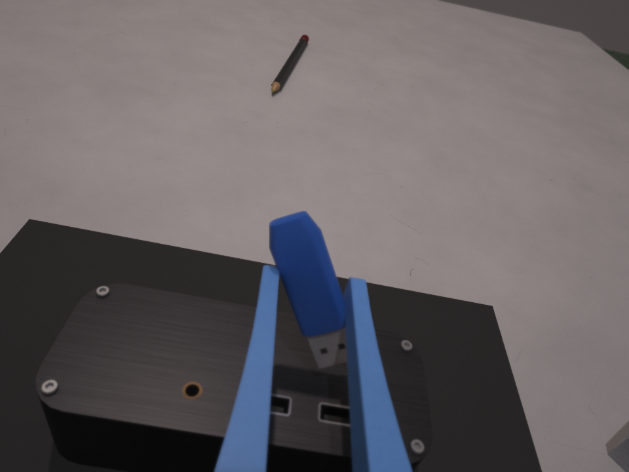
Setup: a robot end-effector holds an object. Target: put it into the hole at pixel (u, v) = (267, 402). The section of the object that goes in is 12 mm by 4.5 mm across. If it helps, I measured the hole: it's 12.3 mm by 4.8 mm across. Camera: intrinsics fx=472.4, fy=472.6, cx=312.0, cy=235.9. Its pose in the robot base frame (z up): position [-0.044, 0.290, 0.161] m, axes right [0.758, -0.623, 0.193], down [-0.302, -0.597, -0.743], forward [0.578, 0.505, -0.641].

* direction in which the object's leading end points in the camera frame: [0.30, 0.89, 0.34]
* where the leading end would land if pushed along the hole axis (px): [331, 376]

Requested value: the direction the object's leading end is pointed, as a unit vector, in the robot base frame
[0.16, -0.55, -0.82]

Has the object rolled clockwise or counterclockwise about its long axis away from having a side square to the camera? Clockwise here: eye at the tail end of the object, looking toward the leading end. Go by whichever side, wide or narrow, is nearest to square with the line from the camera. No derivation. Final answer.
clockwise

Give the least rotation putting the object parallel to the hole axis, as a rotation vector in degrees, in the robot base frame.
[33, 10, 0]

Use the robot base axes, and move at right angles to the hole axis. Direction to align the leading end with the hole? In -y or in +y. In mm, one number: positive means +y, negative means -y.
4

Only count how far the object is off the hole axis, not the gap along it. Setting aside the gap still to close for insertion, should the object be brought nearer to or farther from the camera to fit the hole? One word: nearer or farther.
nearer

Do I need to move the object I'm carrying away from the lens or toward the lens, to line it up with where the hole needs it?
I need to move it toward the lens.

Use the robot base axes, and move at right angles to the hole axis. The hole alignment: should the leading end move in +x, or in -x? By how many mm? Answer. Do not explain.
-x, 21 mm

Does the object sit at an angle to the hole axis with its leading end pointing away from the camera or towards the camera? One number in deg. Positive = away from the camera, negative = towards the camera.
-13

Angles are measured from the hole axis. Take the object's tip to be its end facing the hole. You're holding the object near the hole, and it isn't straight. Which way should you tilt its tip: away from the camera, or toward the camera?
away

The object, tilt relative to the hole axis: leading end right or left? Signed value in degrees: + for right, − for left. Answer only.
33

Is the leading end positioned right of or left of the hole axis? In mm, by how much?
right, 15 mm

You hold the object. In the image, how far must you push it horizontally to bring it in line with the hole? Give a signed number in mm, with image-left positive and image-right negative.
+15 mm

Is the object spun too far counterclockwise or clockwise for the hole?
Counterclockwise

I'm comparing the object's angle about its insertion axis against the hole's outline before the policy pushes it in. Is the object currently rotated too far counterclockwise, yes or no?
Yes.
